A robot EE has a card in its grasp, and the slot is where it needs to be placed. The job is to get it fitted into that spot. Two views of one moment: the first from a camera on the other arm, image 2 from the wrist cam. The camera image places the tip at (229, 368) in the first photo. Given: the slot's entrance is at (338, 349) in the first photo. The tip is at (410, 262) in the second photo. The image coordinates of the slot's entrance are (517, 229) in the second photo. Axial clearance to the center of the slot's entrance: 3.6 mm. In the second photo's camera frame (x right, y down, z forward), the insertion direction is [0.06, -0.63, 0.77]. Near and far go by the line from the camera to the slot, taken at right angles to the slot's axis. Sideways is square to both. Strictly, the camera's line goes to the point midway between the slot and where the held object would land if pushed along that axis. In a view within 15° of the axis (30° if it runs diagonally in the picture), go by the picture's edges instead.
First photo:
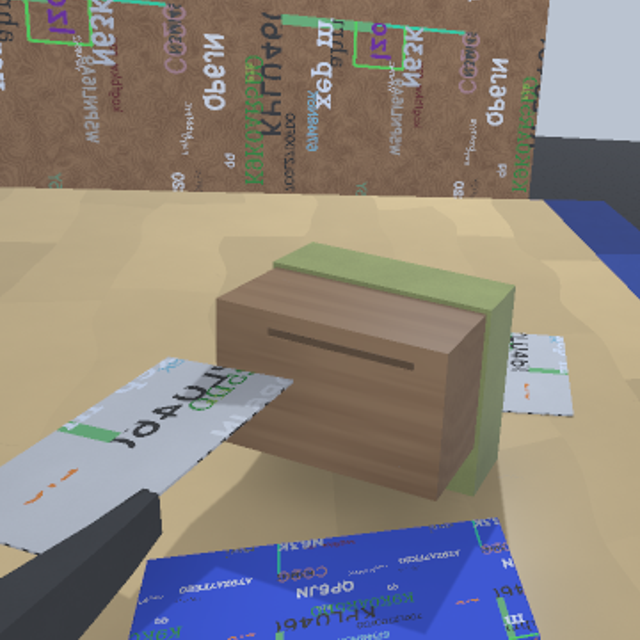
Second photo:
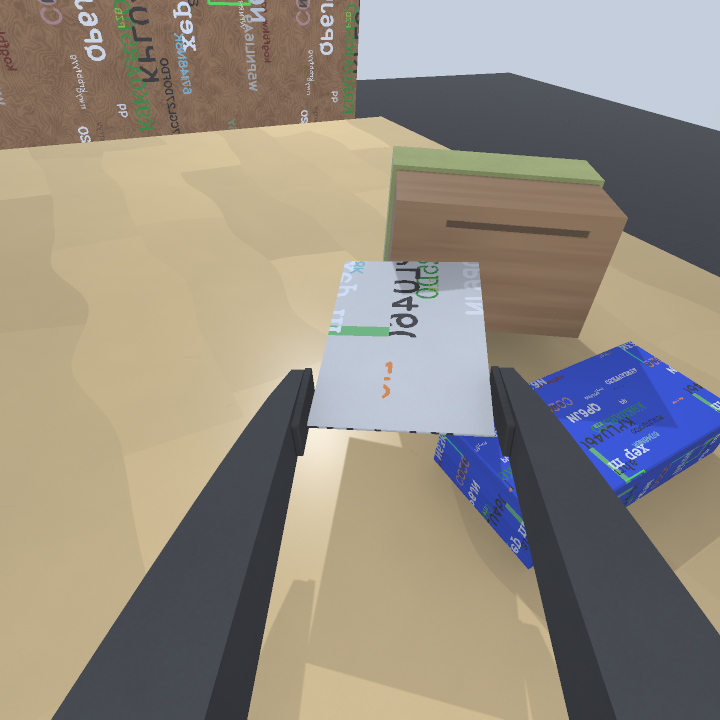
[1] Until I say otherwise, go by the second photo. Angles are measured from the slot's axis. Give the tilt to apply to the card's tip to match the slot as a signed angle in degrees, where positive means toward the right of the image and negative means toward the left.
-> -5°

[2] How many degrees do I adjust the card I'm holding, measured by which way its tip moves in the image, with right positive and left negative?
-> -5°

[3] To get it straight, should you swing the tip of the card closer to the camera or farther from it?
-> farther

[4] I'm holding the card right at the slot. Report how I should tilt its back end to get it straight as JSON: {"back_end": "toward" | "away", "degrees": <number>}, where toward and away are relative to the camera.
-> {"back_end": "toward", "degrees": 5}

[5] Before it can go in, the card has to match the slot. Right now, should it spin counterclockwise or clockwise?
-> clockwise

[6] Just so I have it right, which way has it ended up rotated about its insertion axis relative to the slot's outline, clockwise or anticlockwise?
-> Anticlockwise
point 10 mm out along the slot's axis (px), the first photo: (321, 361)
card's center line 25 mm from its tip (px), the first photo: (176, 408)
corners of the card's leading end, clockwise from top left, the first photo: (172, 357), (290, 379), (290, 381), (172, 359)
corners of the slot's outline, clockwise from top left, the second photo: (447, 220), (590, 231), (587, 238), (446, 227)
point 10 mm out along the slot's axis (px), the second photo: (522, 240)
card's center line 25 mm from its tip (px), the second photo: (408, 300)
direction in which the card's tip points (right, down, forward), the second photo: [0.11, -0.71, 0.70]
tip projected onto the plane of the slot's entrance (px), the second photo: (410, 258)
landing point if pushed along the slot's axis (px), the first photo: (236, 364)
